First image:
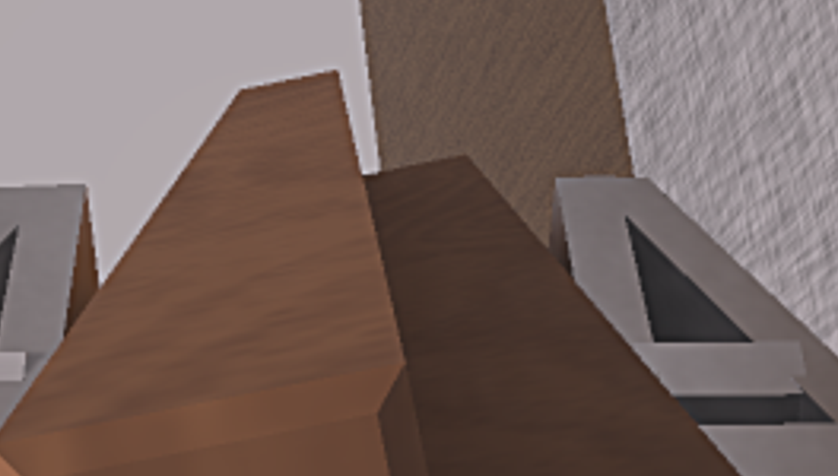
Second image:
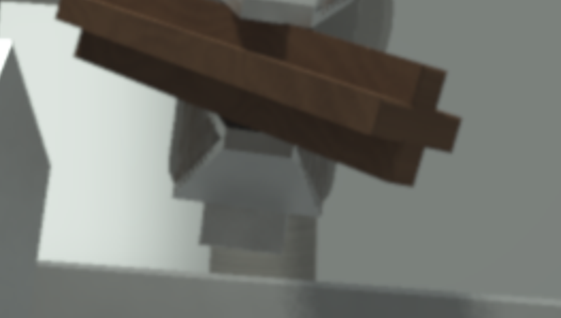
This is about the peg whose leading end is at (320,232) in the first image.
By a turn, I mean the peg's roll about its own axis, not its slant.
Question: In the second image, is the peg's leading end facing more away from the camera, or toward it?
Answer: toward
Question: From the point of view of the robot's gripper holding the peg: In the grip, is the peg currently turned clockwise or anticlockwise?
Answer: anticlockwise
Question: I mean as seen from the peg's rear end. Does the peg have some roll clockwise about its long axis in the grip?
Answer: no
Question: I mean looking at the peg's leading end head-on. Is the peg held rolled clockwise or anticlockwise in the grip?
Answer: clockwise
